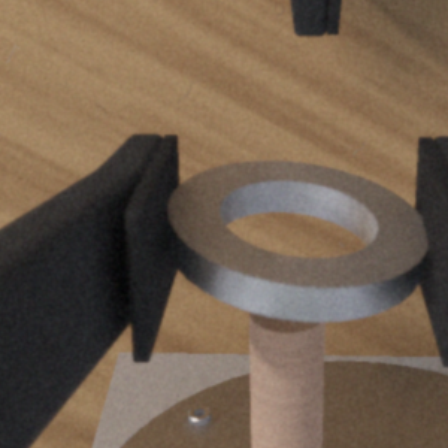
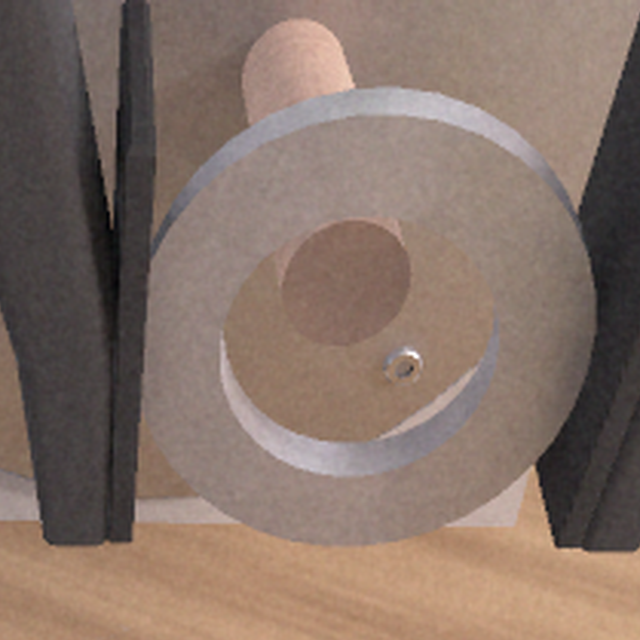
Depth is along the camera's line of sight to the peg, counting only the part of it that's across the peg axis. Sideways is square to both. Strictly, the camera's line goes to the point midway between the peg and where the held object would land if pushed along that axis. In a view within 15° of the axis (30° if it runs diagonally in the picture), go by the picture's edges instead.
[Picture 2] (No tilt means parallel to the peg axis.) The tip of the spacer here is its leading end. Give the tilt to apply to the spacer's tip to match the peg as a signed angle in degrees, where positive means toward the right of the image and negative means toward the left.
-6.3°
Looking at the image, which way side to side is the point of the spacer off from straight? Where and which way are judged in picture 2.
Right
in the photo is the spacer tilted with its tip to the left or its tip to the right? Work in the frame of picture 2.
right
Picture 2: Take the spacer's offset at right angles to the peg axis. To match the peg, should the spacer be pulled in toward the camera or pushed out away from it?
Pushed out
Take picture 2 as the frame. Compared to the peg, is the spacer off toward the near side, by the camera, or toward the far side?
Toward the near side, 2.8 mm.
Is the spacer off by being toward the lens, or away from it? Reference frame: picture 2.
Toward the lens, 2.8 mm.
